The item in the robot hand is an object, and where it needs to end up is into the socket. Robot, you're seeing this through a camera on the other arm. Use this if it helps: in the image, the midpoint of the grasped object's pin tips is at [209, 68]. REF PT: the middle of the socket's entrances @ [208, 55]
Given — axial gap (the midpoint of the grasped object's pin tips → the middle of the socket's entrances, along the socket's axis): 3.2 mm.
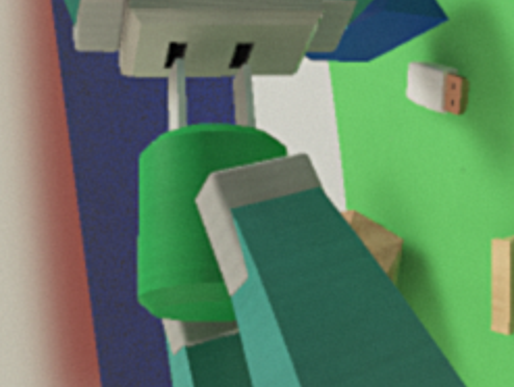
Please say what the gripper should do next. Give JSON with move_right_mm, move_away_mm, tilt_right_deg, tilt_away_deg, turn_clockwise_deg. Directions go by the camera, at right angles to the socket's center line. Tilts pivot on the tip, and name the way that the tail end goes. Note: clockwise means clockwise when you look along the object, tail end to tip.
{"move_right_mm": 0.3, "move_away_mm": 0.4, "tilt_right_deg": 4, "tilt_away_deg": -6, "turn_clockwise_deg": -5}
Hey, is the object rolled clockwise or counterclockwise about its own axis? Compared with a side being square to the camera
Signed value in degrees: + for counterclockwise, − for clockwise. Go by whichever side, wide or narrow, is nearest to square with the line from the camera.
-18
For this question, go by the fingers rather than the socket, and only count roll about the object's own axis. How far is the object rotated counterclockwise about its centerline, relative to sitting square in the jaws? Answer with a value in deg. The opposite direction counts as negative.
0
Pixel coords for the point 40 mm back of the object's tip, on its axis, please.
[218, 282]
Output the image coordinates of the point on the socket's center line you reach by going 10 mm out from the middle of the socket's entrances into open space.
[215, 100]
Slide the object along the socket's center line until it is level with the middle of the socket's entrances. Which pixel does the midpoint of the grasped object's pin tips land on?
[207, 54]
